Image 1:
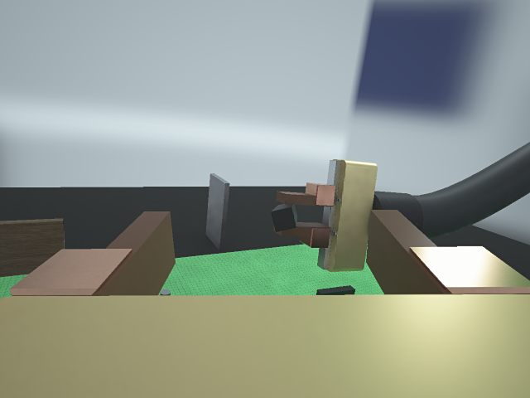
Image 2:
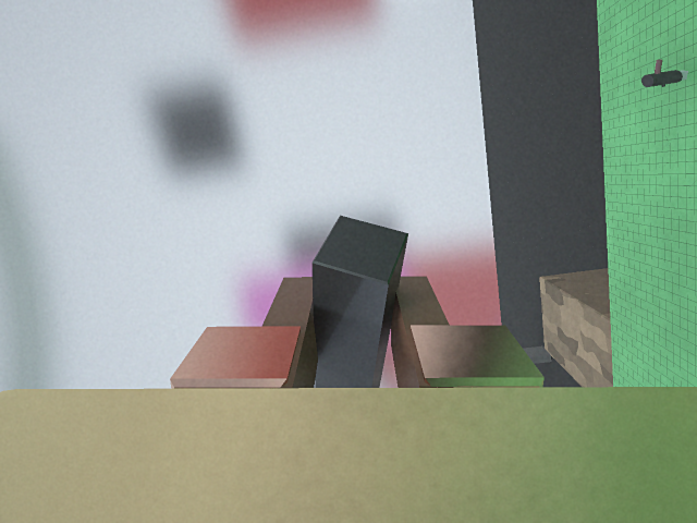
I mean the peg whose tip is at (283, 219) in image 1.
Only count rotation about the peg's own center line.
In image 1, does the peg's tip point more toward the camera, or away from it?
Toward
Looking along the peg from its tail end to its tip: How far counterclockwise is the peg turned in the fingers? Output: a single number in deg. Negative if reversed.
-20
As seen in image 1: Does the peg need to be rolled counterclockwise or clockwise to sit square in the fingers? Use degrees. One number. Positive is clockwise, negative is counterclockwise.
+20
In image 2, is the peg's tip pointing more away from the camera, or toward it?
Away
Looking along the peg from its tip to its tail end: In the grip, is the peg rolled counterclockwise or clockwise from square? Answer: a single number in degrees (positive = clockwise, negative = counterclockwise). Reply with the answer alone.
-20
